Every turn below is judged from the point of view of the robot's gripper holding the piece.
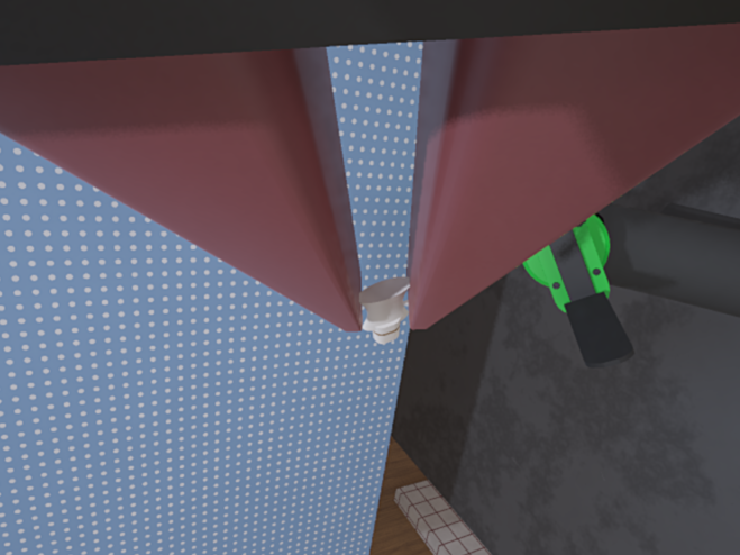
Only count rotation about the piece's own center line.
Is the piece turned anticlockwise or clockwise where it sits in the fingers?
anticlockwise

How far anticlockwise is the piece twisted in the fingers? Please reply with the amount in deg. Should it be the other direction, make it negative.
18.3

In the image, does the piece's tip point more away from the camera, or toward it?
away
